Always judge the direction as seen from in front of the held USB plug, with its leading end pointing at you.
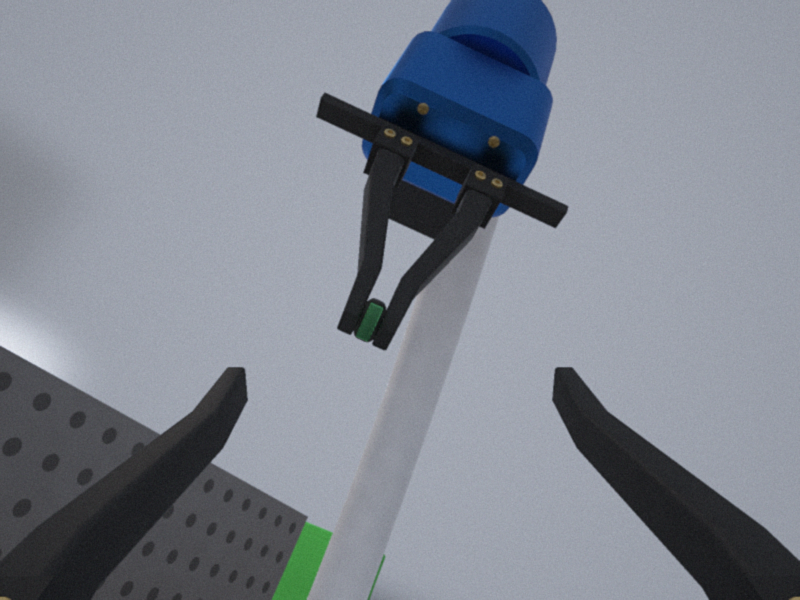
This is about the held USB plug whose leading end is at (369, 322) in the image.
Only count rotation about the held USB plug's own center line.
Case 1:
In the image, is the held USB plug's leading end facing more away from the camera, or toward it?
toward
